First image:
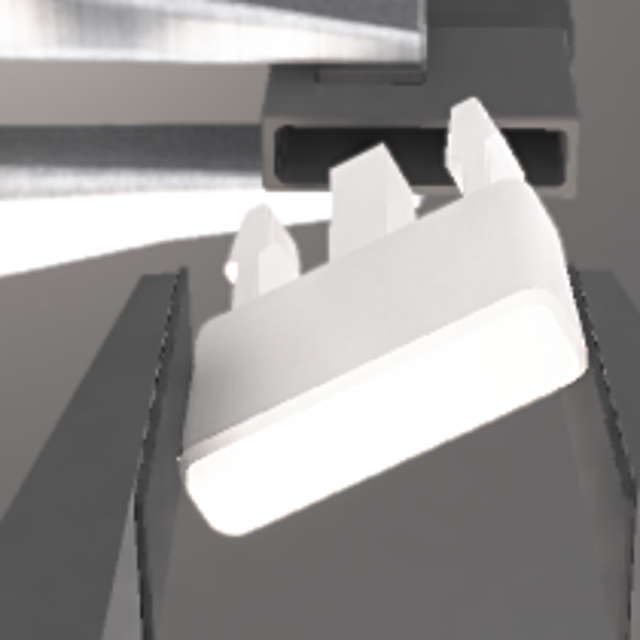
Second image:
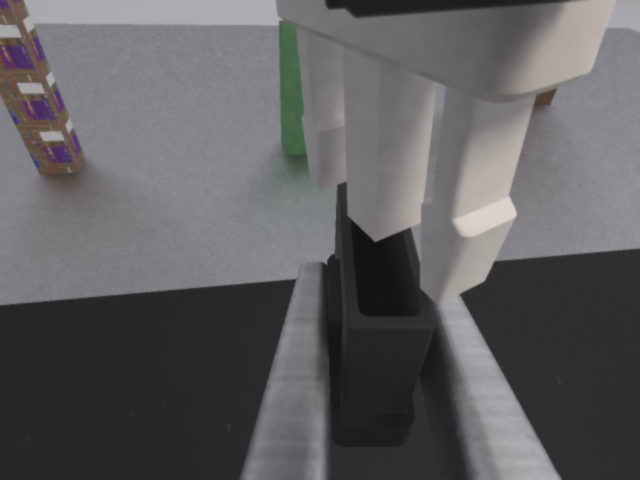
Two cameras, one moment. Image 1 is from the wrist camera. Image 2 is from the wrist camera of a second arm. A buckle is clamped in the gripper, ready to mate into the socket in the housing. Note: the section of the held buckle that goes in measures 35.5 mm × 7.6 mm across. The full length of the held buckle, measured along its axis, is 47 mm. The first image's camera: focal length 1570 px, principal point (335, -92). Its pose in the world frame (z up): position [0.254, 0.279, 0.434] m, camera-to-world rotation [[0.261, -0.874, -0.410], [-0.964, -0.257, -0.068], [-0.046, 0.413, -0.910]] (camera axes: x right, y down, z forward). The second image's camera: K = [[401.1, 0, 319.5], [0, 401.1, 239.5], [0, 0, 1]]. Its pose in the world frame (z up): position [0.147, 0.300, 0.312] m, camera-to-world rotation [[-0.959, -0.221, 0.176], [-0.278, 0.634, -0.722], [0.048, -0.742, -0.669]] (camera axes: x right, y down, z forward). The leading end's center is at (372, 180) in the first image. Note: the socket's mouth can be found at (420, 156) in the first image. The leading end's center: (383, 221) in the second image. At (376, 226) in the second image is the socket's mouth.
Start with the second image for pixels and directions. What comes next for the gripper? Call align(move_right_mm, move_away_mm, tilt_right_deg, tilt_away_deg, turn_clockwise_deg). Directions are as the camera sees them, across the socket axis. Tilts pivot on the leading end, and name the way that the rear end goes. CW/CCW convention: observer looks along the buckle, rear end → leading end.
align(-0.9, 5.7, 4, -2, 28)
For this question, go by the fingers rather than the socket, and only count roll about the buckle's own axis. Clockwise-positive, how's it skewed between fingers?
-28°
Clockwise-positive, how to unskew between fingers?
+28°
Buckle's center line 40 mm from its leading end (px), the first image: (379, 375)
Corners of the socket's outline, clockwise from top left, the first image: (273, 125), (569, 129), (566, 188), (275, 183)
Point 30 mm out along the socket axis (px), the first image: (420, 303)
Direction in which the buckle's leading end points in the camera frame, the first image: [0.01, -0.30, 0.95]
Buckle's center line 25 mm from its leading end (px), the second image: (391, 30)
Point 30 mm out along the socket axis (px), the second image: (401, 26)
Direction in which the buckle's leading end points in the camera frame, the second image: [0.07, 0.77, 0.64]
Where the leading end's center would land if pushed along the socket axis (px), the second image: (379, 251)
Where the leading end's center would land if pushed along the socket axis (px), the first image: (373, 155)
